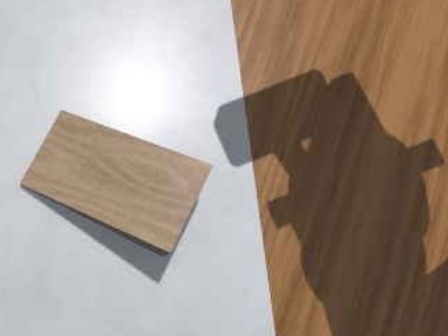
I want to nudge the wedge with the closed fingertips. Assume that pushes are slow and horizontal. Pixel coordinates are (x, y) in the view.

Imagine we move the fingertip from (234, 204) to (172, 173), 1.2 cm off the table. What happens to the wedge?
It slides, and turns counterclockwise by about 20° (seen from above).
